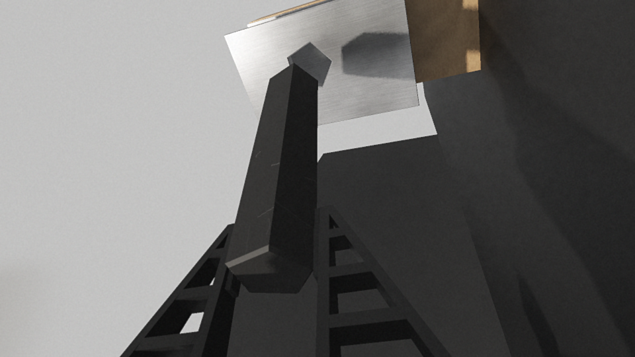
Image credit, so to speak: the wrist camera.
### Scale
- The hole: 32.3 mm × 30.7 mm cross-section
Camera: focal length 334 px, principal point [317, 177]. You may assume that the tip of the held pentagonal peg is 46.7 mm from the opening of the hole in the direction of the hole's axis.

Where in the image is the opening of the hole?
[309, 67]

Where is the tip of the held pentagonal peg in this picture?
[294, 85]

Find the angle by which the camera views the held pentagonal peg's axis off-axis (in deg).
27.5 deg

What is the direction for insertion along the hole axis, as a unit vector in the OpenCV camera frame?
[0.18, -0.54, 0.82]

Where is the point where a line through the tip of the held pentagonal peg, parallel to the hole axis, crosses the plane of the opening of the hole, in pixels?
[309, 65]

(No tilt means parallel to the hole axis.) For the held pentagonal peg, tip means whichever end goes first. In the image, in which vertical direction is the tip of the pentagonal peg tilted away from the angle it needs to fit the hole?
Up

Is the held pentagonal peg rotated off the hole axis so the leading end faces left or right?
left

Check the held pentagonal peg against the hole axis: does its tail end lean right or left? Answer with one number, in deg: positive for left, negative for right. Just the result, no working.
-10.2

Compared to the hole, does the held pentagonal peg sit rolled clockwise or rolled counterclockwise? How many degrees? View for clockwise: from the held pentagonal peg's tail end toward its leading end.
clockwise, 1.3 deg

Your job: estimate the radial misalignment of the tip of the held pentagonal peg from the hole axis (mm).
0.8 mm
